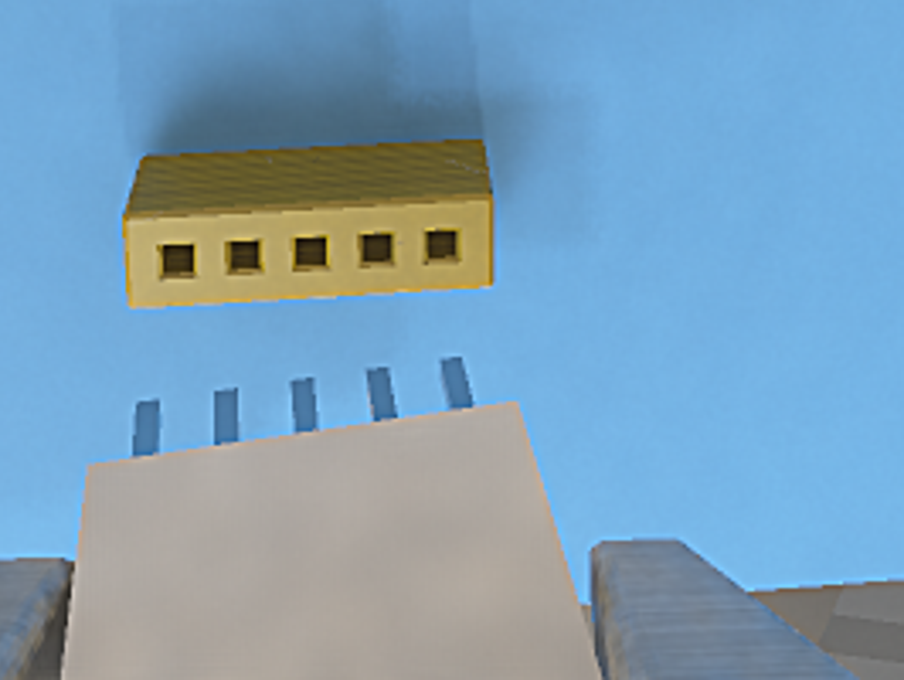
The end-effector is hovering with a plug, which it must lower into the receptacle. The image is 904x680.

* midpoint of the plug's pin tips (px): (302, 388)
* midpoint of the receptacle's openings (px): (310, 253)
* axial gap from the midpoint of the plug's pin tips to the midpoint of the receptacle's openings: 14.0 mm
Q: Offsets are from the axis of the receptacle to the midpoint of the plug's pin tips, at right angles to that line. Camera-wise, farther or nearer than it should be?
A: Farther
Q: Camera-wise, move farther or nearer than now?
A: Nearer
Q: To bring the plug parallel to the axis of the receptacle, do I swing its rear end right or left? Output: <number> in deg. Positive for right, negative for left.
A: -5.9
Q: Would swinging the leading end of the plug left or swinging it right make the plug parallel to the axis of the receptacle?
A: right
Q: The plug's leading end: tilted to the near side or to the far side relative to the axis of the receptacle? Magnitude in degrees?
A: far side, 0.8°
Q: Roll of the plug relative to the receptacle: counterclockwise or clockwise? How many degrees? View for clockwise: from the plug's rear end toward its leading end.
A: counterclockwise, 0.6°
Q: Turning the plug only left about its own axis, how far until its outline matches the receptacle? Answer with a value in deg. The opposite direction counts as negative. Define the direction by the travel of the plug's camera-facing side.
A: -0.6
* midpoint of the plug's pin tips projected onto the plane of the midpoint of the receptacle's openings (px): (310, 266)
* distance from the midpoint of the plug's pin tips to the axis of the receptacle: 1.1 mm
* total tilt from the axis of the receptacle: 6.0°
